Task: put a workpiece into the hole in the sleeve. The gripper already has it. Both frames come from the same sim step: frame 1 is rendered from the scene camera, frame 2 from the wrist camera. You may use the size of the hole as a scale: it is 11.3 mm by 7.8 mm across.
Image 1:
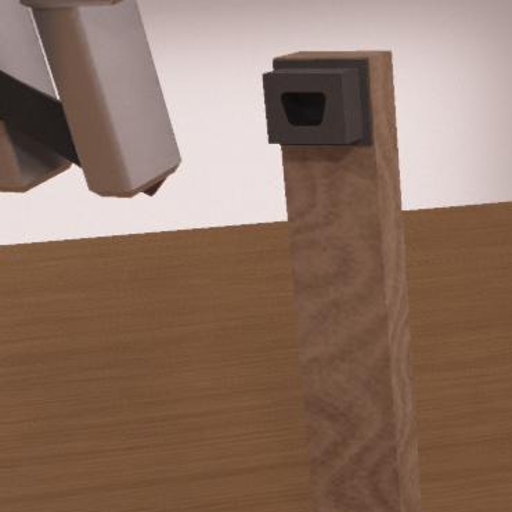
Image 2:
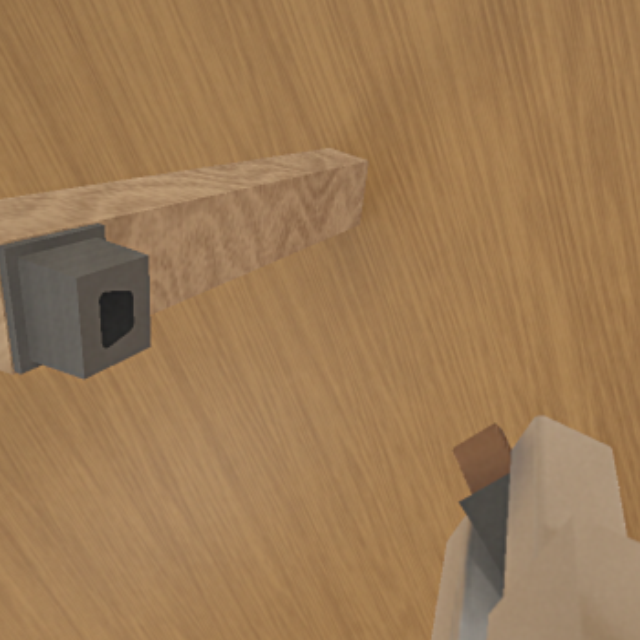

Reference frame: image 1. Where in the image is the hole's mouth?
[304, 108]
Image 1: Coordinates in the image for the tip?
[153, 178]
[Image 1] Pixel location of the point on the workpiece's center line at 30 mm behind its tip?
[18, 104]
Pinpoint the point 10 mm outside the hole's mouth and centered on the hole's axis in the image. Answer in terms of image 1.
[286, 114]
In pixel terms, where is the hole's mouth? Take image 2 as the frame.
[117, 315]
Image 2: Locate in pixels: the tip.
[480, 437]
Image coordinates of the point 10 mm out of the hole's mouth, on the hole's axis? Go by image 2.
[167, 333]
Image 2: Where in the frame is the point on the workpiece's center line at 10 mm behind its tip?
[502, 485]
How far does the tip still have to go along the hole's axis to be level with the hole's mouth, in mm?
71 mm
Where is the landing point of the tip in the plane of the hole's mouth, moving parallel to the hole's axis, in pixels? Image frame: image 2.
[134, 317]
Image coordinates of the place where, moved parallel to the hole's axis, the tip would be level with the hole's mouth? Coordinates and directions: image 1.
[298, 126]
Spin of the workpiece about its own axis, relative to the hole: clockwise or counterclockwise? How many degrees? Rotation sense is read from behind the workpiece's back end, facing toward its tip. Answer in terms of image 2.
Clockwise, 21°
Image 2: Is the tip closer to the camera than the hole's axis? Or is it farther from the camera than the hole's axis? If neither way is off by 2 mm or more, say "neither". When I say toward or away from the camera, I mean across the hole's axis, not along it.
Farther
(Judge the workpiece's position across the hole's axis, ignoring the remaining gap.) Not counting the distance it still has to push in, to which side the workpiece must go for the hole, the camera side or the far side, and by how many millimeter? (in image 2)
To the camera side, 4 mm.
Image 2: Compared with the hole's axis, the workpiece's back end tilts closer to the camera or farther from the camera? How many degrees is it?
Closer, 17°
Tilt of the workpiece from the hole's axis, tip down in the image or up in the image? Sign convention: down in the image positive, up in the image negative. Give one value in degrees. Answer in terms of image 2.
-44
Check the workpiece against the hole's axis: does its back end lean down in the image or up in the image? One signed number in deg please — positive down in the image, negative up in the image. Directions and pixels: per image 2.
44
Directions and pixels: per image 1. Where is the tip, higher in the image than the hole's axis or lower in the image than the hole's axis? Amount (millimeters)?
Lower, 3 mm
